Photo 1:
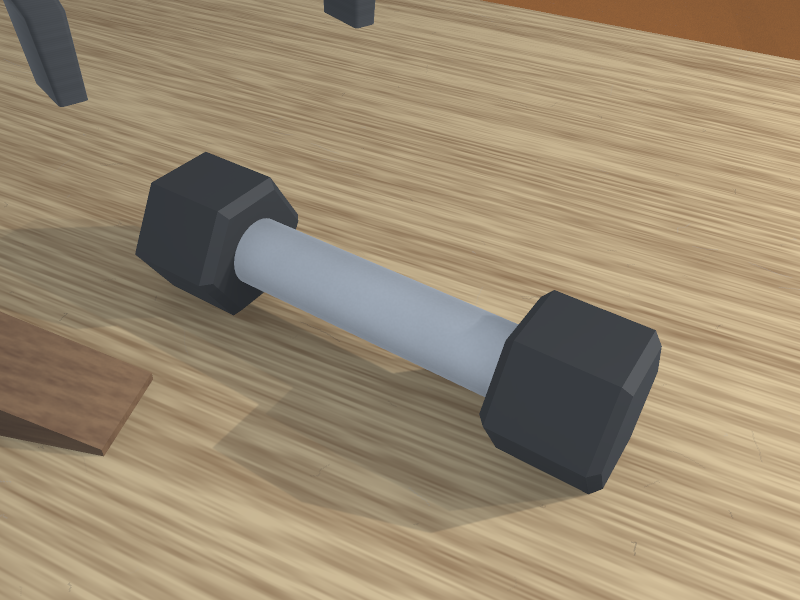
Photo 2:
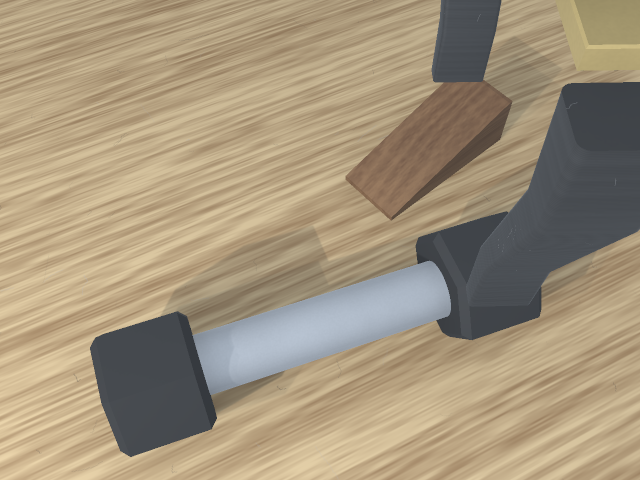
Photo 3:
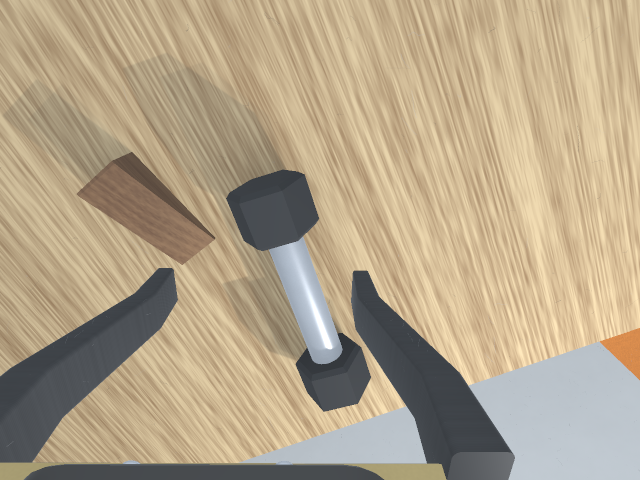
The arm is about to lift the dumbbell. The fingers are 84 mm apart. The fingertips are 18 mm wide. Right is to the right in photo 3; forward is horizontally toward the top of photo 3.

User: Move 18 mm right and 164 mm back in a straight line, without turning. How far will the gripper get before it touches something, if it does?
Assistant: All the way
